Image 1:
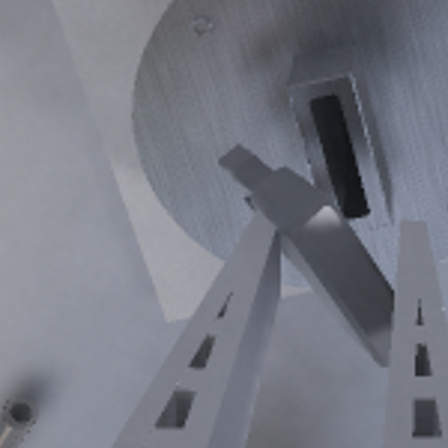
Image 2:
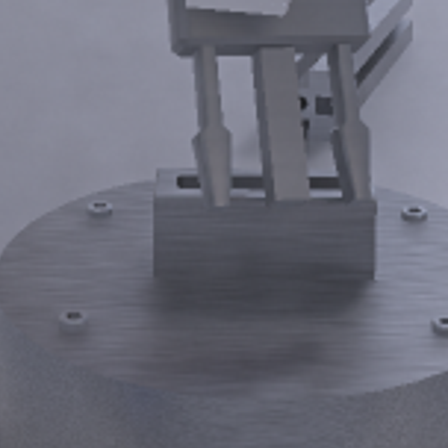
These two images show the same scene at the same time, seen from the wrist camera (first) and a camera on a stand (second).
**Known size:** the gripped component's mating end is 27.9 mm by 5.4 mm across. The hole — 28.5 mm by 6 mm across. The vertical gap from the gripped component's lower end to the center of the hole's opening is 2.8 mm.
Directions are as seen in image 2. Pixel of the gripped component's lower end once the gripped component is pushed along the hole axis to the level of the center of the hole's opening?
[288, 223]
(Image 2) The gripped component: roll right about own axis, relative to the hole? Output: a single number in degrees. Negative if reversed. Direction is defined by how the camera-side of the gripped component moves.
16
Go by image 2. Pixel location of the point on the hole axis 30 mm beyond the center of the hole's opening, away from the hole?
[266, 4]
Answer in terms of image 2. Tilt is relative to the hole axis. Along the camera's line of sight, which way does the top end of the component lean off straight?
Away from the camera
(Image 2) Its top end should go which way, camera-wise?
Toward the camera.
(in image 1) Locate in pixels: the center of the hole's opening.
[340, 158]
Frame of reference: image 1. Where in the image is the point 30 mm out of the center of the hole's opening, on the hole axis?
[328, 259]
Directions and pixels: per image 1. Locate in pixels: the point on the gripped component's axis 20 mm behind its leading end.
[300, 234]
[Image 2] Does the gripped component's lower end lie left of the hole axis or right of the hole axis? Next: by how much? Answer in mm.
3.9 mm right
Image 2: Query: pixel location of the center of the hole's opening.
[264, 182]
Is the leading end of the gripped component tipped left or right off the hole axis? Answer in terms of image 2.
Right
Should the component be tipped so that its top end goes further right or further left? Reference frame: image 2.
right
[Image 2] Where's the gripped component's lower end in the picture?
[288, 205]
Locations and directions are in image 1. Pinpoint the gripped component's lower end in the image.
[261, 199]
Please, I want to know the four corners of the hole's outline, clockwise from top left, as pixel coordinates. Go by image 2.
[177, 174], [350, 177], [352, 190], [176, 188]
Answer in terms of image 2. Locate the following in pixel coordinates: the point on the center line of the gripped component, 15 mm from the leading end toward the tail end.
[278, 109]
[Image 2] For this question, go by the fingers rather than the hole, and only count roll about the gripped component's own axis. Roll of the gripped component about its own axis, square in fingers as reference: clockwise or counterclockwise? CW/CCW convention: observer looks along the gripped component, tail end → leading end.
Counterclockwise
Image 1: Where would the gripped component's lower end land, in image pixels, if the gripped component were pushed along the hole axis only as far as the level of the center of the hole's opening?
[263, 190]
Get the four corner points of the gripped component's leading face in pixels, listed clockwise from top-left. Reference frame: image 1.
[216, 161], [239, 142], [303, 235], [282, 254]
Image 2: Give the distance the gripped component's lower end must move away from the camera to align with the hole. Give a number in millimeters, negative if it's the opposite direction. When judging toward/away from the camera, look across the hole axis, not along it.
16.7
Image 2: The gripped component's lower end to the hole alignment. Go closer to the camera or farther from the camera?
Farther
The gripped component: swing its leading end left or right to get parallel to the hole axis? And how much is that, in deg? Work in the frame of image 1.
26° right
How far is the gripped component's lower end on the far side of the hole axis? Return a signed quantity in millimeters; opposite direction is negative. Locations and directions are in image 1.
9.8
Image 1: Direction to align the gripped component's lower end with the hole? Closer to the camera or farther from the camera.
Closer
